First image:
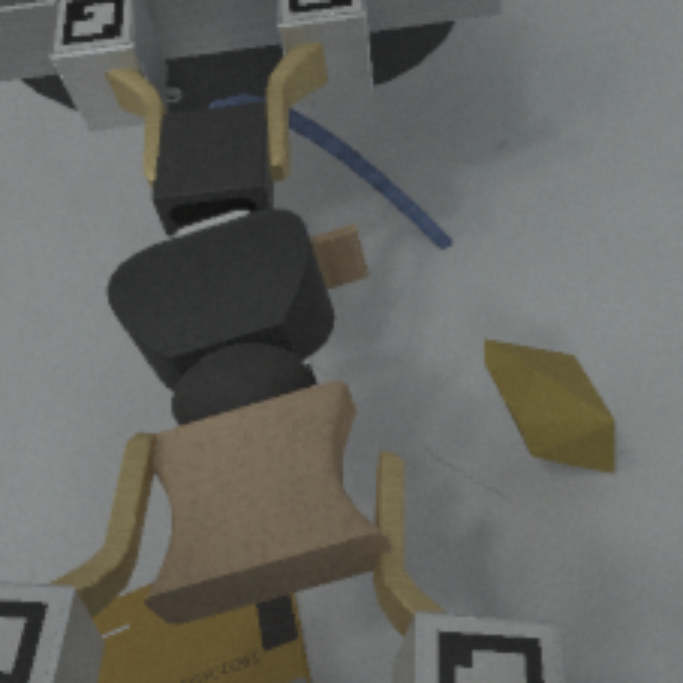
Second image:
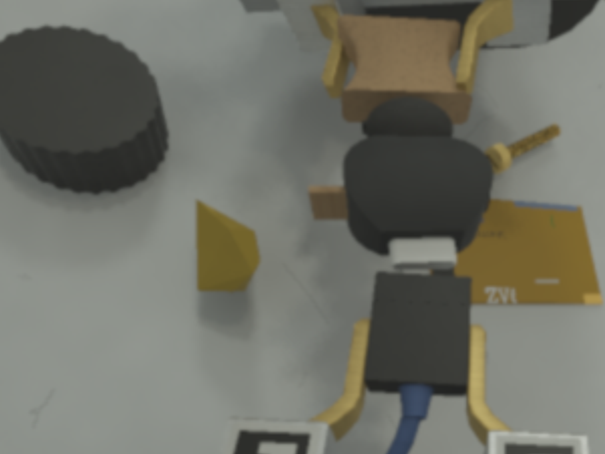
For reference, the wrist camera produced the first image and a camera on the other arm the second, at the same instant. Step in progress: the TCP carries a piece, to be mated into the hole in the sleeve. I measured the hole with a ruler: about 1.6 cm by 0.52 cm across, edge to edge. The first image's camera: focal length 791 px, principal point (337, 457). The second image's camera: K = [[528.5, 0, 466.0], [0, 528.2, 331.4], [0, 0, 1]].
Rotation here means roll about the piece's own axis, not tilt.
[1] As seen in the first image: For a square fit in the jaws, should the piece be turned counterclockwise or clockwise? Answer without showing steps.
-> clockwise

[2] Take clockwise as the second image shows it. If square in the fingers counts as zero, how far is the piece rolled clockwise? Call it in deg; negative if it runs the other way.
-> 17

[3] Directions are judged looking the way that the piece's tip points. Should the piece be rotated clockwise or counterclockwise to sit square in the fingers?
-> clockwise

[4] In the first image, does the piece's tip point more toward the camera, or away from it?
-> away
